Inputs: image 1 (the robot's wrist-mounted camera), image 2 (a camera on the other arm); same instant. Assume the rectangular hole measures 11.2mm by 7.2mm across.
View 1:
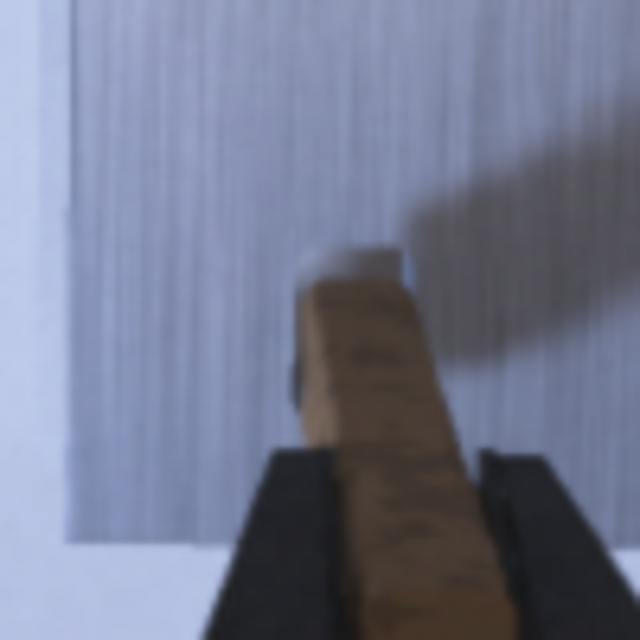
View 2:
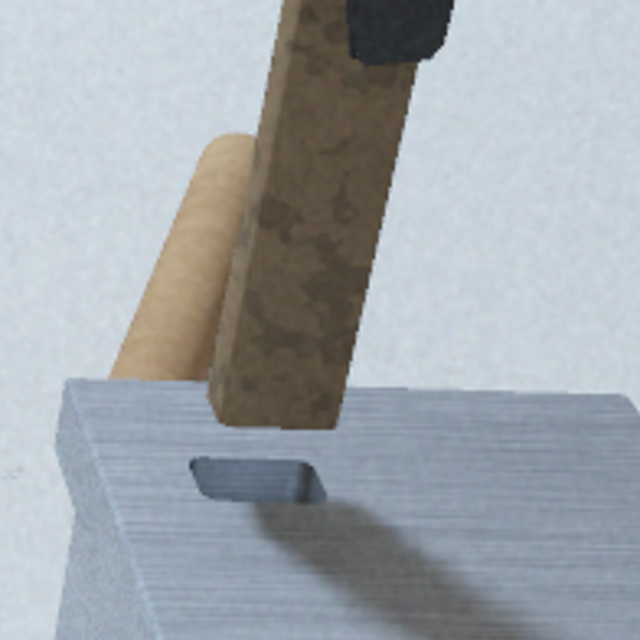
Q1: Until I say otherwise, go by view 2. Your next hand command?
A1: It's lined up and straight, so guide it straight in.
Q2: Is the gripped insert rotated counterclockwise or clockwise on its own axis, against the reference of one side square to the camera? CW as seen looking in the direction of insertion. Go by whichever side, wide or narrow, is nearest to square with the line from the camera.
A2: Counterclockwise
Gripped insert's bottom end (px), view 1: (357, 364)
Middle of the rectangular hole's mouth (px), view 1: (352, 335)
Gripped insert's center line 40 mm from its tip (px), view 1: (406, 583)
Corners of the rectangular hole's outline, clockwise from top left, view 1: (295, 245), (414, 247), (408, 424), (291, 422)
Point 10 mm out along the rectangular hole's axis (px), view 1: (362, 377)
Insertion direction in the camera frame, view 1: [-0.05, -0.16, 0.99]
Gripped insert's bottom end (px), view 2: (271, 410)
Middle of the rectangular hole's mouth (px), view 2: (257, 479)
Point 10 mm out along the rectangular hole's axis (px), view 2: (278, 377)
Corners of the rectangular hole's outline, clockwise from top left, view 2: (184, 456), (310, 459), (332, 504), (203, 500)
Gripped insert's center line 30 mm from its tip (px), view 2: (340, 78)
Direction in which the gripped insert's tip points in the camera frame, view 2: [-0.07, 0.86, 0.51]
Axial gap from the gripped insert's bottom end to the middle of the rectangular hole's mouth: 7 mm
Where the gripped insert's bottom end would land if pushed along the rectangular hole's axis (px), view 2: (257, 479)
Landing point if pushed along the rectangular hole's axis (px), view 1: (350, 335)
